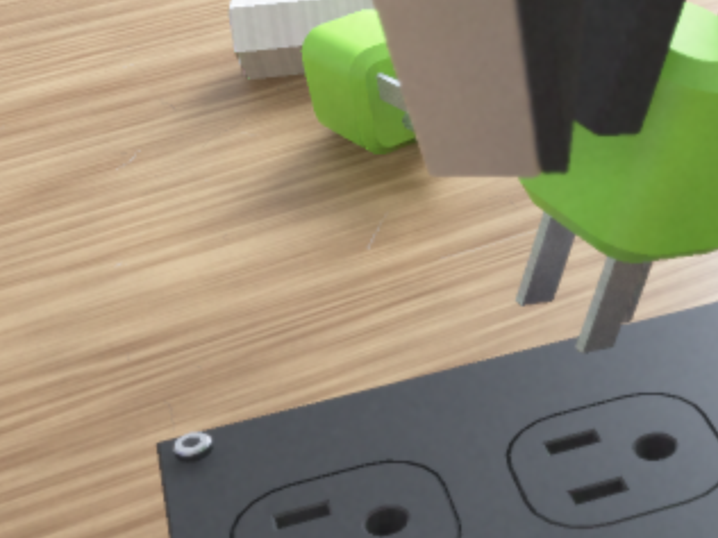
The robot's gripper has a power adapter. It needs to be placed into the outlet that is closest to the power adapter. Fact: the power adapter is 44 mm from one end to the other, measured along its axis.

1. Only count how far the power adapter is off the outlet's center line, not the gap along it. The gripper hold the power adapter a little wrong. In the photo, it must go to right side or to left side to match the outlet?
Right side

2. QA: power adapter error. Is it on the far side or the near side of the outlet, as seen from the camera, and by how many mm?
Far side, 6 mm

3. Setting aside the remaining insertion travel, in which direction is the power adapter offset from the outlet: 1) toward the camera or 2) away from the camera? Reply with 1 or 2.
2

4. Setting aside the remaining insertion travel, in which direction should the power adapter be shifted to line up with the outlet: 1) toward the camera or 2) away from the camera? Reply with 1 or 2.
1

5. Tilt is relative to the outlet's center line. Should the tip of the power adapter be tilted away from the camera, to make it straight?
Yes

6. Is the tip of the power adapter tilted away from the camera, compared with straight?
No

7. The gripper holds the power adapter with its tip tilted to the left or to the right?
The tip is tilted to the left.

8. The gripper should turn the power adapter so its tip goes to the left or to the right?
So the tip goes to the right.

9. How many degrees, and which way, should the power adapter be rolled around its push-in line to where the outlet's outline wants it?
26° clockwise.

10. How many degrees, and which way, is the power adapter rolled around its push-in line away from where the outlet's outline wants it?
26° counterclockwise.

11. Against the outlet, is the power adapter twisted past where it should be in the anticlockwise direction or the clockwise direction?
anticlockwise
